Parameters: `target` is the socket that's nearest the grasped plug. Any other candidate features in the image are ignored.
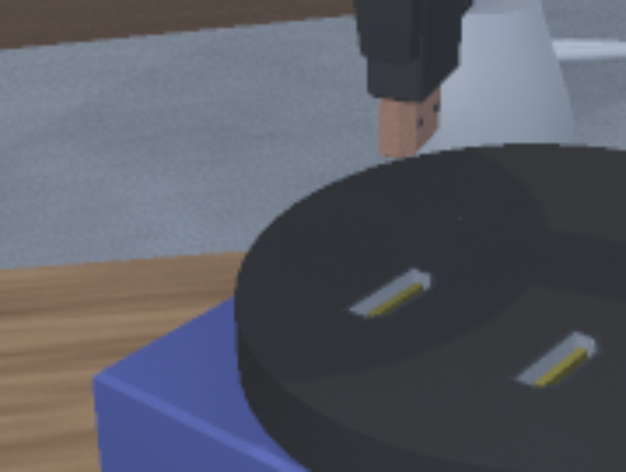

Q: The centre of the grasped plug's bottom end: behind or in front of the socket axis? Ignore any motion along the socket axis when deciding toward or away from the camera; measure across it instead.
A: Behind
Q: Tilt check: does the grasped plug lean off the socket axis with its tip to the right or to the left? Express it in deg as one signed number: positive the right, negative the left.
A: -1.6
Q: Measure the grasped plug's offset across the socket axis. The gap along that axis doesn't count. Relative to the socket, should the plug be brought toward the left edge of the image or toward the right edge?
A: It should be brought toward the left edge.
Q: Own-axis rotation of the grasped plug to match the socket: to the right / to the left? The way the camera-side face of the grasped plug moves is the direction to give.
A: Left
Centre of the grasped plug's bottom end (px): (412, 140)
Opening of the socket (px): (395, 294)
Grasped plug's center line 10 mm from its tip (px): (414, 74)
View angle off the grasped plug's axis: 66.4°
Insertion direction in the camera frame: [-0.05, 0.91, 0.41]
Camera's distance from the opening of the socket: 22.3 cm
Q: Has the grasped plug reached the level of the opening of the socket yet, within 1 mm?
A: No
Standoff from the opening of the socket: 22.7 mm
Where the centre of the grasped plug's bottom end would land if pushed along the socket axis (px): (411, 279)
